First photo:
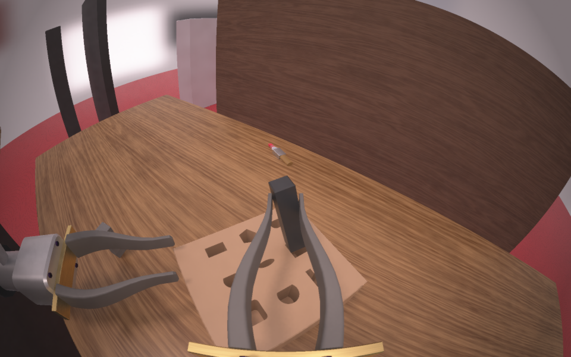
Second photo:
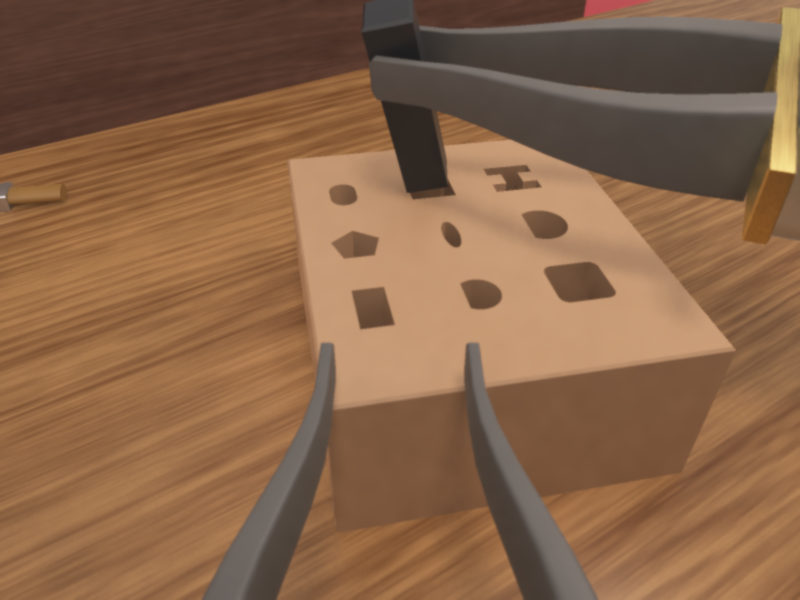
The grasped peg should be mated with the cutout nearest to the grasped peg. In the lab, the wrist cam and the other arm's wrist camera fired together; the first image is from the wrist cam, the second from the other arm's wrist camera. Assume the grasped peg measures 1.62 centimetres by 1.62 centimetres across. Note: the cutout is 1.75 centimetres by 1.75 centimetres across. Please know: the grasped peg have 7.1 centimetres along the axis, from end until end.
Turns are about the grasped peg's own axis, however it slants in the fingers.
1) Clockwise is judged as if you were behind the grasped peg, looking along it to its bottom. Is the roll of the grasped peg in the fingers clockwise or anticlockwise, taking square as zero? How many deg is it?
Anticlockwise, 21 degrees
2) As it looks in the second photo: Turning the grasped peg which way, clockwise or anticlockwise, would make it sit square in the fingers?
Clockwise
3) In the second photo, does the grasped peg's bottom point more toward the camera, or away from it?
Away
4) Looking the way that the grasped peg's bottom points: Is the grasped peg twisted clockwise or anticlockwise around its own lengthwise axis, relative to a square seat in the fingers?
Anticlockwise
